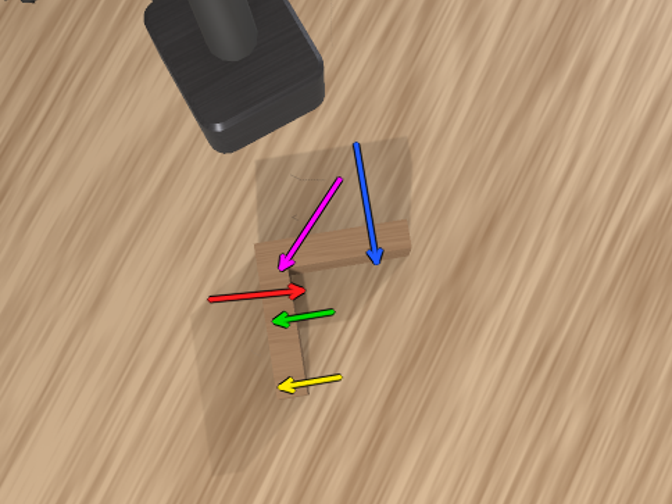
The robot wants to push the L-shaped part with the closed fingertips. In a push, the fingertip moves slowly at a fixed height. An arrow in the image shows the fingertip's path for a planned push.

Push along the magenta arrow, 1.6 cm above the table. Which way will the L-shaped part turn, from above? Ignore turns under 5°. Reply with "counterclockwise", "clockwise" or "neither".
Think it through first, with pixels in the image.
The push goes from (339, 179) to (281, 268).
In the image, it goes mostly down.
The center of mass is at (311, 287).
The push's line passes left of the center of mass.
Pushing down, left of the center of mass, turns it counterclockwise.
Answer: counterclockwise
